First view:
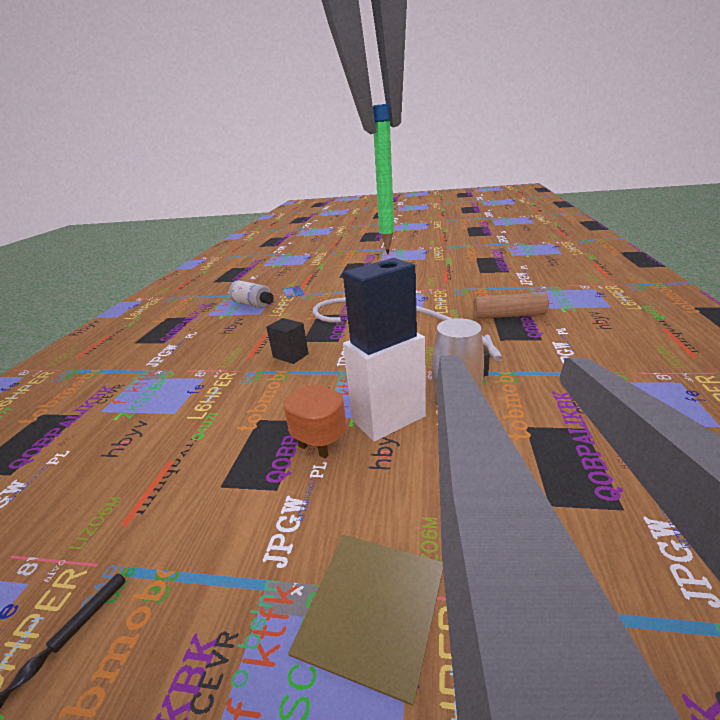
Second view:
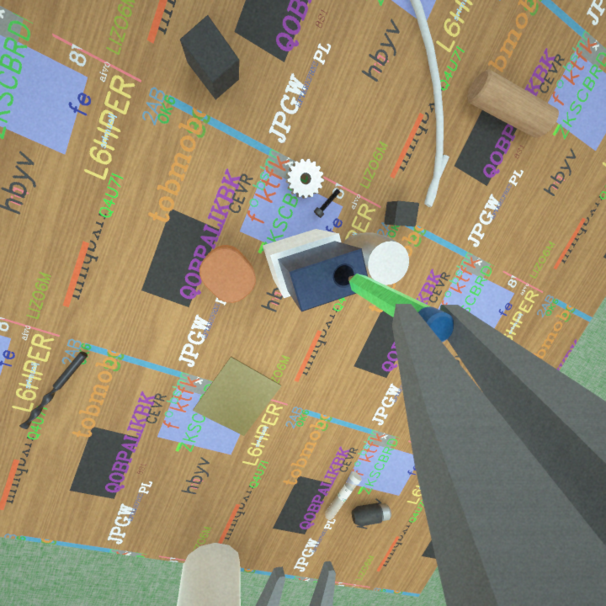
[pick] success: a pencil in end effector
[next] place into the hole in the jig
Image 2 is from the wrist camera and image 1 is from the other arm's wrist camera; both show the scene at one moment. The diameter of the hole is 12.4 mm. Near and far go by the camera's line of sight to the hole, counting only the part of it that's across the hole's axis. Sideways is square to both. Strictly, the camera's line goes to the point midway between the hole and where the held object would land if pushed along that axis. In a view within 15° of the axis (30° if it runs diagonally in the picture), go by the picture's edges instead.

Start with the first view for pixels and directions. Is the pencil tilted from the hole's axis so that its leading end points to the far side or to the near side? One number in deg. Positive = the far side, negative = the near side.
0
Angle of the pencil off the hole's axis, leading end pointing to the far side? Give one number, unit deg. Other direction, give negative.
0
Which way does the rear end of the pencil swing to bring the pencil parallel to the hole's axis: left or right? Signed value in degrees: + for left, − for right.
0
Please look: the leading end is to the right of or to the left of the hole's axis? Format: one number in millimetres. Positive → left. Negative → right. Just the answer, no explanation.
-0.1
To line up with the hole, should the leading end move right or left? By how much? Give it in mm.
0.1 mm left
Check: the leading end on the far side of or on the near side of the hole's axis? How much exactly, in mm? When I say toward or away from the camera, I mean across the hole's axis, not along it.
0.3 mm to the far side
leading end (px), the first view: (387, 254)
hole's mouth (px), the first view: (388, 264)
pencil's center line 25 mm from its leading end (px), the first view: (386, 217)
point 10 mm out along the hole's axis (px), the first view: (387, 250)
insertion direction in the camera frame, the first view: [0.09, 0.86, 0.50]
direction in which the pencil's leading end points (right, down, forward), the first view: [0.08, 0.87, 0.49]
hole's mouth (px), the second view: (344, 275)
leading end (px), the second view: (349, 277)
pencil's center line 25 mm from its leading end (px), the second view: (365, 286)
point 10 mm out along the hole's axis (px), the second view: (350, 279)
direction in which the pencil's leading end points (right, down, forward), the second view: [-0.19, -0.26, 0.95]
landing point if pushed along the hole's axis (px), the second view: (345, 275)
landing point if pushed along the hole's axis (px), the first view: (388, 264)
